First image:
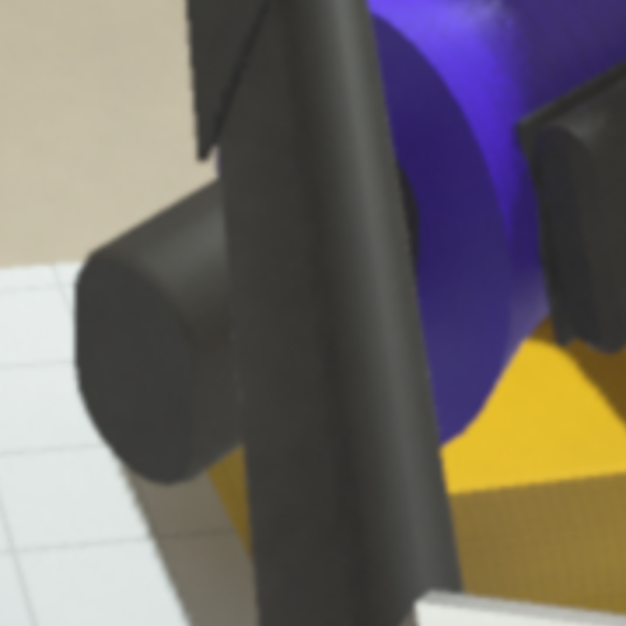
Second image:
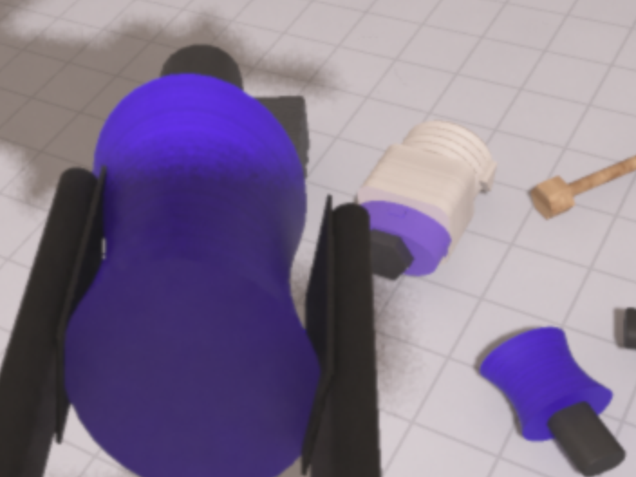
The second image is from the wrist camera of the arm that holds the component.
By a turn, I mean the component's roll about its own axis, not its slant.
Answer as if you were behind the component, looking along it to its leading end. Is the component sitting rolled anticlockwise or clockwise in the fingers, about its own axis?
anticlockwise
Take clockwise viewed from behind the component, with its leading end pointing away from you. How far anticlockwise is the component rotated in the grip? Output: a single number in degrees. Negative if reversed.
15
